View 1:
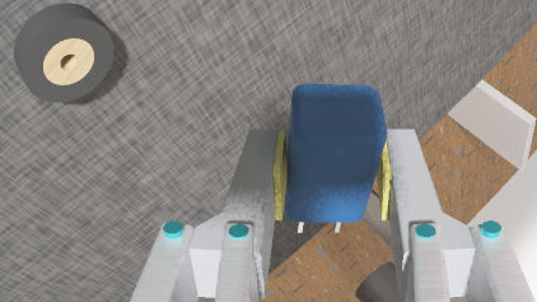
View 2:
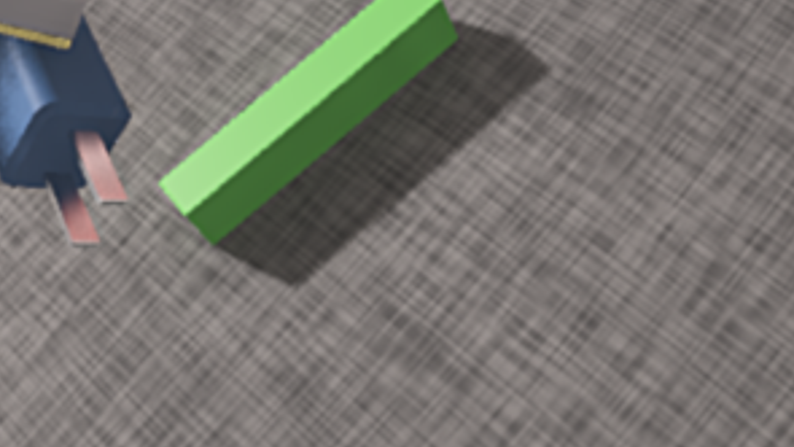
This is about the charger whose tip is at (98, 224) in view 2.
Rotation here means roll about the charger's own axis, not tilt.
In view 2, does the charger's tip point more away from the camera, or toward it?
toward
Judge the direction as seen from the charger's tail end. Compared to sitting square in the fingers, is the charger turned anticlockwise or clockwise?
anticlockwise
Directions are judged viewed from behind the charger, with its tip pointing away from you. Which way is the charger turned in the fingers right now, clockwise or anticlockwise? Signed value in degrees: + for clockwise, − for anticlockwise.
-3.8
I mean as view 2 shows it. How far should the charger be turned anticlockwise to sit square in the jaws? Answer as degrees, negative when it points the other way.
+3.8
